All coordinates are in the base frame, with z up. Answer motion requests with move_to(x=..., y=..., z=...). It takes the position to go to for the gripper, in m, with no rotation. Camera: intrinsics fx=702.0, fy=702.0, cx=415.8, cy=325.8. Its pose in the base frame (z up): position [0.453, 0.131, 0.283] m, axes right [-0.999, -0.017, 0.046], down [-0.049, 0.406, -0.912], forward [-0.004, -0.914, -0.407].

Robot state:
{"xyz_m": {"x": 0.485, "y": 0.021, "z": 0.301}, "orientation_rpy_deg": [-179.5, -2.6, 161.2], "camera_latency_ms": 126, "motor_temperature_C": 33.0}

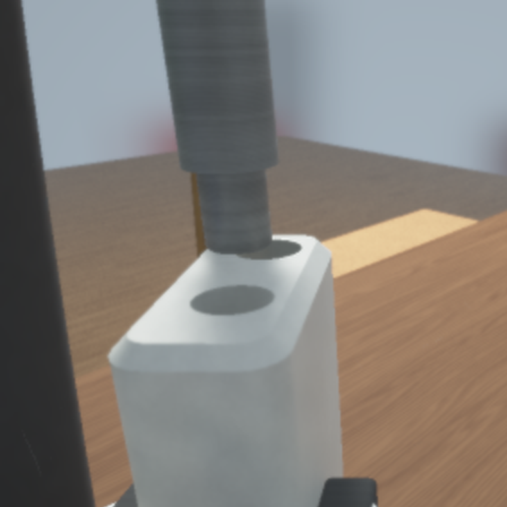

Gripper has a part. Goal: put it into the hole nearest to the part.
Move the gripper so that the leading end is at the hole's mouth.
move_to(x=0.480, y=0.023, z=0.301)
